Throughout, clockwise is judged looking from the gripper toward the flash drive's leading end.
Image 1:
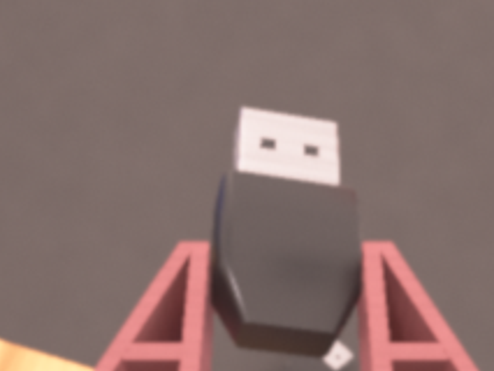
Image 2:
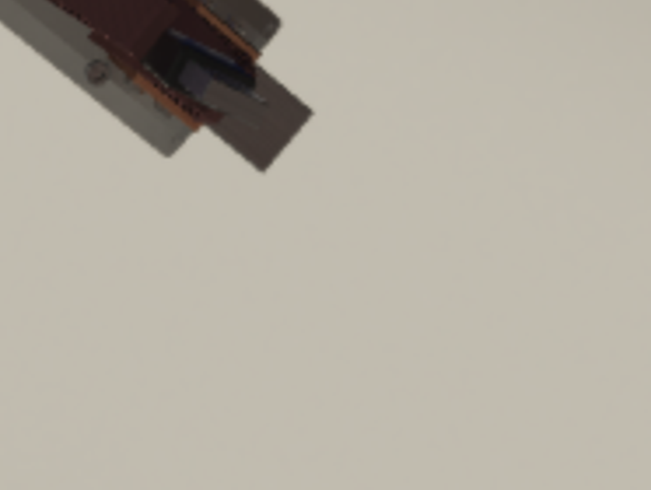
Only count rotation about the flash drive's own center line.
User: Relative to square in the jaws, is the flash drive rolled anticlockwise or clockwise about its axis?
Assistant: Clockwise
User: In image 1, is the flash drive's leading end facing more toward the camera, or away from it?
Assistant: Away
